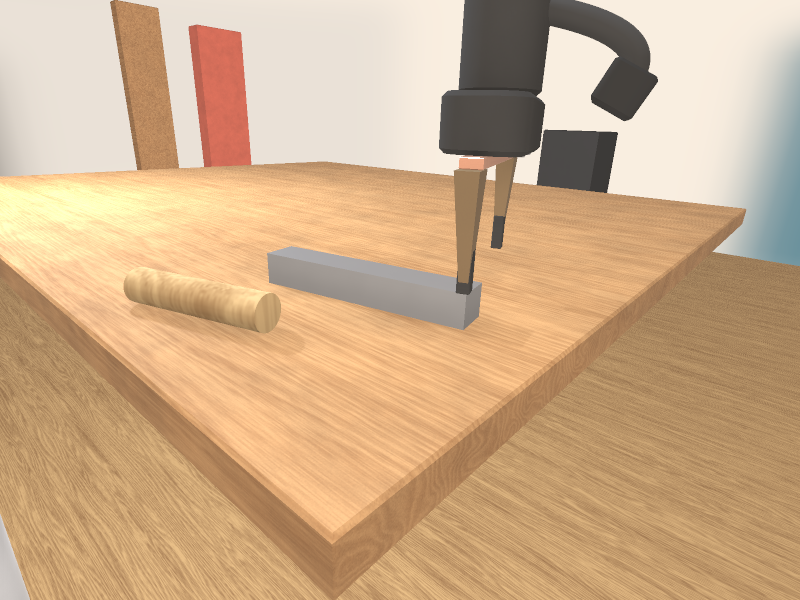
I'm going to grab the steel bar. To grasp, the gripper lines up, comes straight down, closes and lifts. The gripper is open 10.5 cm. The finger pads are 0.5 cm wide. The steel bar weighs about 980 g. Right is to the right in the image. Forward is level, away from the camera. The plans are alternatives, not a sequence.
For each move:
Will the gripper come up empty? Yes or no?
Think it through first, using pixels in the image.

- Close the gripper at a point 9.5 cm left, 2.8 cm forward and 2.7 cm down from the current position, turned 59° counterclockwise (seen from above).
Open fingertips: [312, 269] and [389, 307]
Their height above the table: 1.1 cm
Way in: a finger hits the steel bar at [315, 252].
Answer: Yes

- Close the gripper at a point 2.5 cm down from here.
Open fingertips: [462, 329] and [492, 279]
Their height above the table: 1.3 cm
Way in: clear.
The fingers overlap it by 1.2 cm from their tips.
They meet a corner or a slope.
That's too steep for friction to hold.
Answer: Yes

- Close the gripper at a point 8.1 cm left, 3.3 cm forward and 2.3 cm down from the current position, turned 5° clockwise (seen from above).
Open fingertips: [326, 300] and [395, 262]
Their height above the table: 1.5 cm
Way in: clear.
The fingers overlap it by 1.0 cm from their tips.
Width at the pads: 2.8 cm
Once gripped, the pads press on it about 5° from head-on.
Weight: about 980 g
Center of mass: [366, 282], 0.1 cm horizontally from the middle of where it's gripped
The pads can hold that.
Answer: No

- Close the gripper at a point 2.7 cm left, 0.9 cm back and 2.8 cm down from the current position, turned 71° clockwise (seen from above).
Open fingertips: [363, 306] and [518, 311]
Their height above the table: 1.0 cm
Way in: clear.
The fingers overlap it by 1.6 cm from their tips.
They meet a corner or a slope.
That's too steep for friction to hold.
Answer: Yes

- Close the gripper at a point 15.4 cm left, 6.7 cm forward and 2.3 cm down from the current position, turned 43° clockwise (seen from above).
Open fingertips: [211, 270] and [340, 258]
Their height above the table: 1.5 cm
Way in: clear.
The fingers overlap it by 1.0 cm from their tips.
They meet a corner or a slope.
That's too steep for friction to hold.
Answer: Yes
